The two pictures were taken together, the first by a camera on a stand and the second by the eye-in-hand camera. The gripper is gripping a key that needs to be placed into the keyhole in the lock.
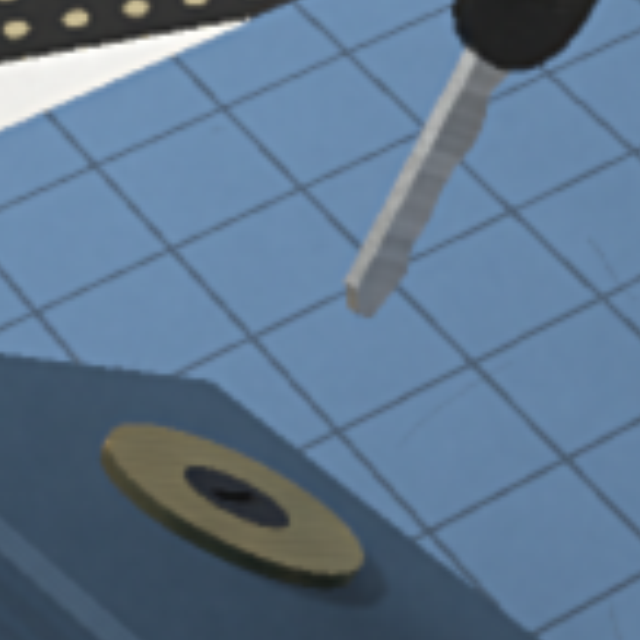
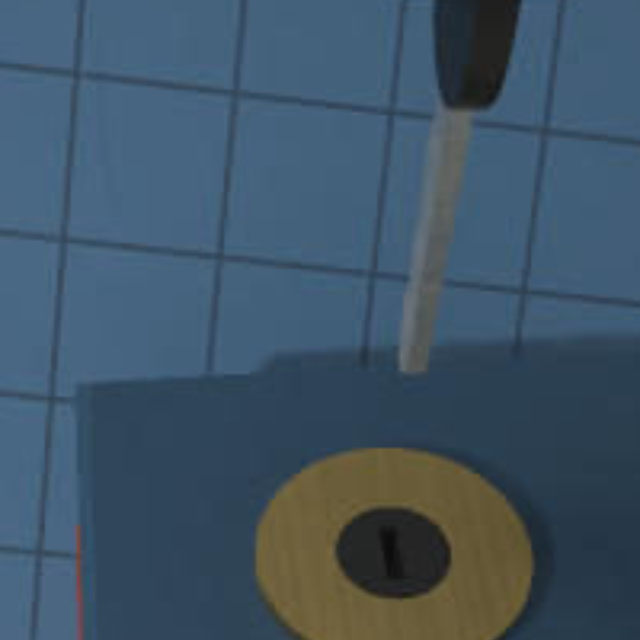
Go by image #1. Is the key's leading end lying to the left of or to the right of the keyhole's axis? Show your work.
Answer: Leading end at [359, 312], keyhole at [237, 497]
Gap along the axis ≈ 24.6 mm
Pushed straight in, it lands at [262, 497]
Its miss has a component of 22.3 px to the right
Scale that way ≈ 8.83 px/mm
Offset = 22.3 / 8.83 = 2.5 mm
Answer: right
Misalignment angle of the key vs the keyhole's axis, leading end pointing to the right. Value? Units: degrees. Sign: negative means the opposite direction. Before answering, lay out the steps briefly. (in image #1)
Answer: Leading end at [359, 312]
30 mm back along its center line: [484, 75]
If it were straight, that would be at [483, 74]
The difference has a component of 0.3 px to the right
At about 9.24 px/mm, that's 0.3 / 9.24 = 0.0 mm
Its rear end leans asin(0.0 / 30) = 0° that way
Answer: 0
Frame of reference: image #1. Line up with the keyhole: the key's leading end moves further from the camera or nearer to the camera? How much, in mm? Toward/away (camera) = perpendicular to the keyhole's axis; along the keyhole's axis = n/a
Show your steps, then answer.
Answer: Image #1: leading end at [359, 312], keyhole at [237, 497]
Image #2: leading end at [409, 365], keyhole at [393, 552]
Let g be the gap along the axis, d the offset away from image #1's camera, and s the offset to the right in image #1
s ≈ 2.5 mm
In image #1 it looks 24.7 mm out along the axis: 0.95 g + 0.3 d = 24.7
In image #2 it looks -1.7 mm across the axis (right is positive): -0.78 d + 0.62 s = -1.7
Solving: g = 24.7 mm, d = 4.2 mm
Answer: nearer, 4.2 mm
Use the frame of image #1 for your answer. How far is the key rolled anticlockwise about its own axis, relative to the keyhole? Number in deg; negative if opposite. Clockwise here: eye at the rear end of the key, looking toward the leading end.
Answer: -3
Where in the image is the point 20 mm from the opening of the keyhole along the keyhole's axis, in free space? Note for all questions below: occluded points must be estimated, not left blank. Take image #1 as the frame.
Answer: [316, 345]
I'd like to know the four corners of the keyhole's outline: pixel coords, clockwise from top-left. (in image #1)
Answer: [208, 490], [251, 493], [265, 504], [222, 501]
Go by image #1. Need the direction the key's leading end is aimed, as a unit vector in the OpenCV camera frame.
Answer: [-0.47, 0.83, 0.29]
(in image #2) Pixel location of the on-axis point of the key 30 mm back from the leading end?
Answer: [453, 98]
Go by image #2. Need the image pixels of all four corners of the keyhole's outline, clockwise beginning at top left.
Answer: [378, 526], [398, 525], [409, 578], [388, 579]
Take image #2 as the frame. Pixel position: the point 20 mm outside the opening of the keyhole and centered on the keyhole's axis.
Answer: [414, 432]
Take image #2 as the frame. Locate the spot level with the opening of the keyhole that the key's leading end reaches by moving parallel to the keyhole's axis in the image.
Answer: [384, 519]
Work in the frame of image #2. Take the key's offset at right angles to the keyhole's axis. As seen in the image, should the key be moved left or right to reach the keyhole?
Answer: Right
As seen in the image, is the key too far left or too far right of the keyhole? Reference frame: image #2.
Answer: Too far left
